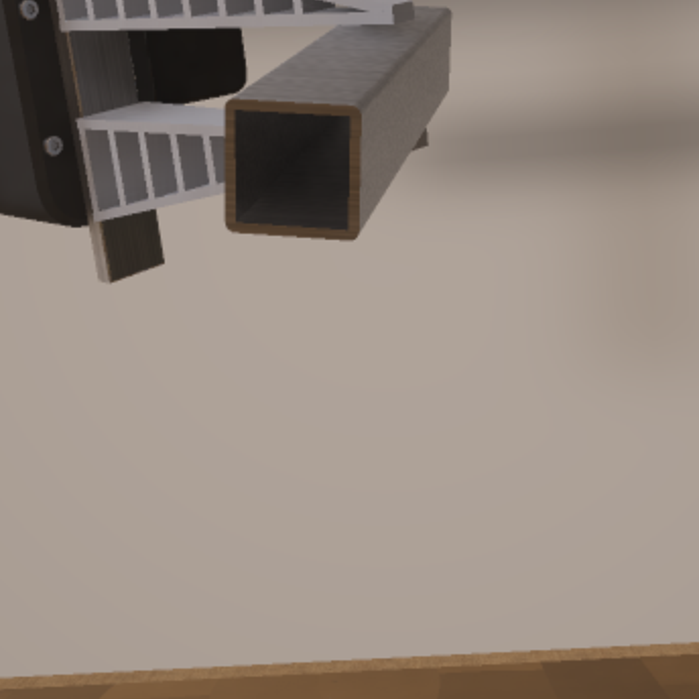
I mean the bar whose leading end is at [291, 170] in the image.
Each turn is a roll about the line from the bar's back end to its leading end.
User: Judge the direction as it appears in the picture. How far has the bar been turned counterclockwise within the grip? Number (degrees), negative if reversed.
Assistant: -8
